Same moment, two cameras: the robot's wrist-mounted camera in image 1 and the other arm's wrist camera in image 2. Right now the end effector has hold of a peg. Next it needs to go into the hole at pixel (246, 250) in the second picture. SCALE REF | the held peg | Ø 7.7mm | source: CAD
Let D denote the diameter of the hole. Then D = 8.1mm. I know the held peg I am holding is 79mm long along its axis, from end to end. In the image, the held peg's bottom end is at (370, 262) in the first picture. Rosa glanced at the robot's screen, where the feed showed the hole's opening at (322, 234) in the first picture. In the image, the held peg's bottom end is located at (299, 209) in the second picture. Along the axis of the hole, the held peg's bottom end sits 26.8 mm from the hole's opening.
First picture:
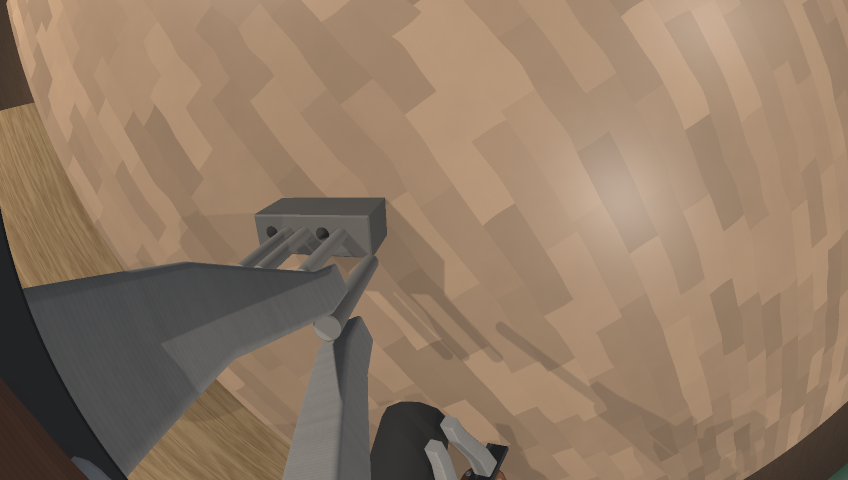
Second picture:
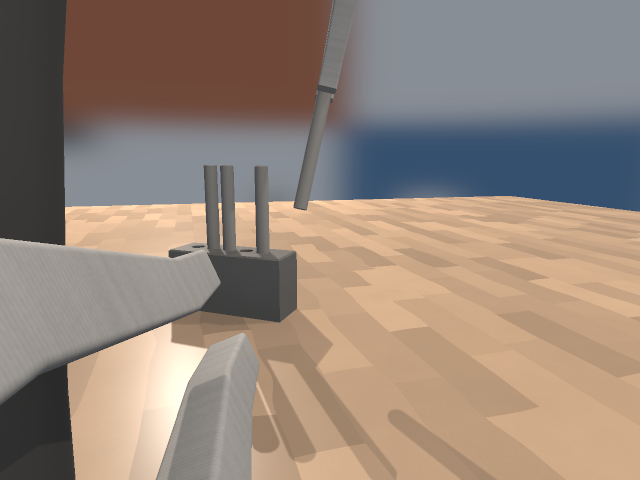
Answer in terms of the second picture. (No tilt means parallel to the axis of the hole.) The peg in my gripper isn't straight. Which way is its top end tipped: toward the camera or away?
Away from the camera.
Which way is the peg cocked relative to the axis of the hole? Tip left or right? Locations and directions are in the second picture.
Left
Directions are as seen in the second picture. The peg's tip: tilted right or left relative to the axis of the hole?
Left
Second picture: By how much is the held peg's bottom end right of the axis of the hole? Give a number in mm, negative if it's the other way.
+31
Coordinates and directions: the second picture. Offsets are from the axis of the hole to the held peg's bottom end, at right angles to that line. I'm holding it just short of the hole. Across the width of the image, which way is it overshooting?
To the right.
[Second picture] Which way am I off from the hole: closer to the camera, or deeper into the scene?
Closer to the camera.
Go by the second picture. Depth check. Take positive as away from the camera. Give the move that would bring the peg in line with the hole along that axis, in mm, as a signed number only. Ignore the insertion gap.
+18
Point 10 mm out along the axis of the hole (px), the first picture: (315, 240)
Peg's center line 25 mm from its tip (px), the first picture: (361, 276)
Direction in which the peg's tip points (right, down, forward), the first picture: [0.00, -0.18, 0.98]
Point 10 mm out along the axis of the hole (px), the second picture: (245, 234)
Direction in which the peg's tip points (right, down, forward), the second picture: [-0.21, 0.98, 0.02]
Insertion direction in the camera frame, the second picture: [-0.01, 0.98, 0.19]
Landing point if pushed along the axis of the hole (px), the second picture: (300, 256)
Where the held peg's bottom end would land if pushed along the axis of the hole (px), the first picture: (384, 240)
